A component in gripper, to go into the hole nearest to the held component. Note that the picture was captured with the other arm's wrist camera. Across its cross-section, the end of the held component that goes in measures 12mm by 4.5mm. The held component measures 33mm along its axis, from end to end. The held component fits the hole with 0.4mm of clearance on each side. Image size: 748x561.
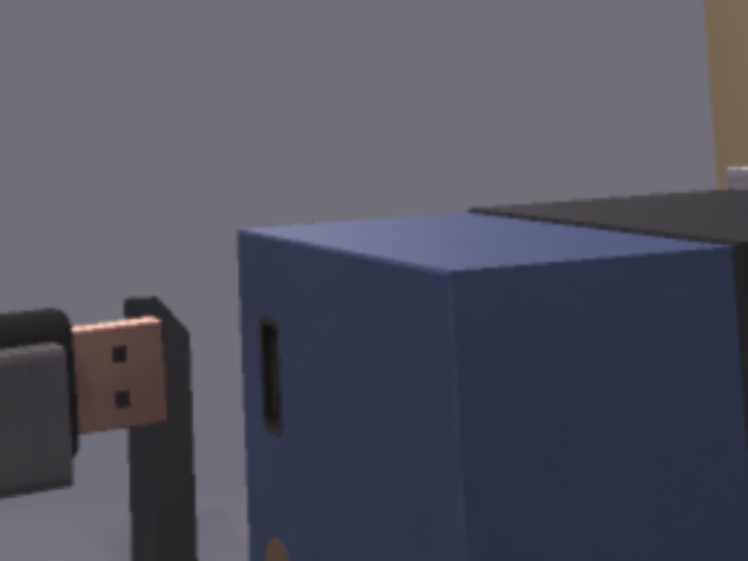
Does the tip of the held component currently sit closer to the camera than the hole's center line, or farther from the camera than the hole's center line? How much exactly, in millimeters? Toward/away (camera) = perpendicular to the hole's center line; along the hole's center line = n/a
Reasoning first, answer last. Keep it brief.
Tip at [160, 368], hole at [270, 375]
Gap along the axis ≈ 17.3 mm
Pushed straight in, it lands at [291, 355]
Its miss has a component of 22.3 px closer to the camera
Scale that way ≈ 2.75 px/mm
Offset = 22.3 / 2.75 = 8.1 mm
=> Closer, 8.1 mm
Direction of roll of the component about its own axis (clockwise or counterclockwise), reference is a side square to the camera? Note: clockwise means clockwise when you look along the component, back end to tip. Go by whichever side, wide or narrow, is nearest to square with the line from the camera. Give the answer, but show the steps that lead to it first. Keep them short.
Across its tip, its midline runs from [156, 318] to [163, 419]
Square to the camera, that would run from [154, 318] to [165, 419]
So it's rolled about 7° clockwise
=> Clockwise
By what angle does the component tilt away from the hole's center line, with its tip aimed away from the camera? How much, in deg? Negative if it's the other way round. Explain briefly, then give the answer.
Tip at [160, 368]
10 mm back along its center line: [81, 379]
If it were straight, that would be at [81, 376]
The difference has a component of 0.3 px closer to the camera
At about 2.1 px/mm, that's 0.3 / 2.1 = 0.1 mm
Its back end leans asin(0.1 / 10) = 1° that way, so its tip points farther from the camera
=> 1
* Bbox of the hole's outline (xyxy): [261, 322, 280, 429]
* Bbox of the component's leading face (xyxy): [150, 317, 169, 421]
